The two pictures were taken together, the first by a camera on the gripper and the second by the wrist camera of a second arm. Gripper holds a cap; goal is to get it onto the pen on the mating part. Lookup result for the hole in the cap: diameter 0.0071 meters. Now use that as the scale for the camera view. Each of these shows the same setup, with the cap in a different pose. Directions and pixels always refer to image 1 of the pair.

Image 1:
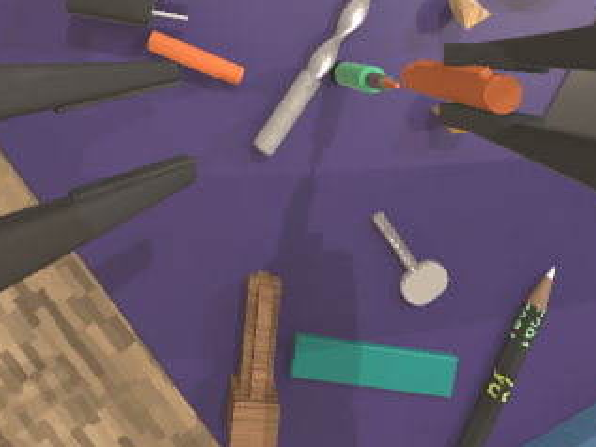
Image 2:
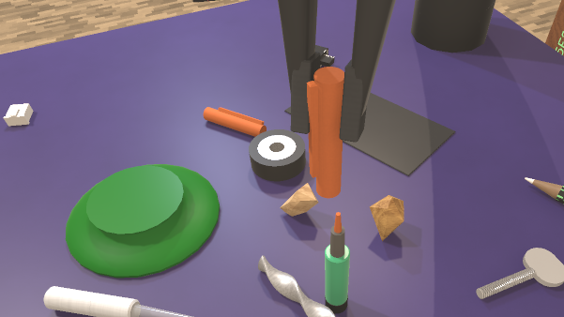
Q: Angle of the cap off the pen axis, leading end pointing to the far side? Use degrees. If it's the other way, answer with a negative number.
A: 0.0
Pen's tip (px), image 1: [397, 85]
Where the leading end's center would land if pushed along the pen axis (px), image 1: [399, 74]

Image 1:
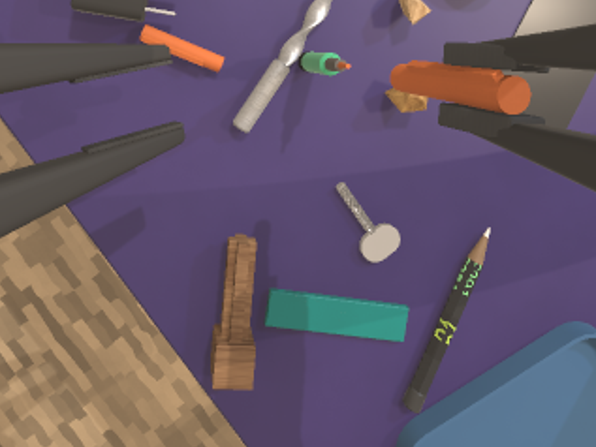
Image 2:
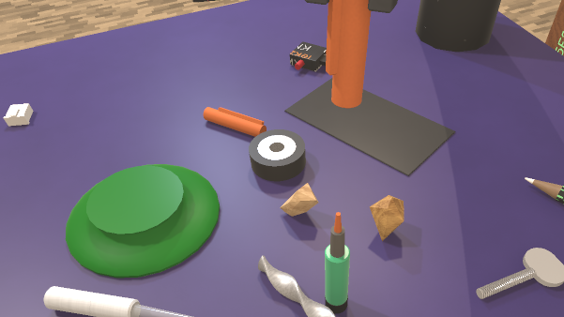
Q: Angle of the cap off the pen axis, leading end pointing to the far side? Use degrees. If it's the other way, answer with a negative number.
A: -6.7
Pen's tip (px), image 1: [348, 66]
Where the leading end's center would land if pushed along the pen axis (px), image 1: [348, 70]
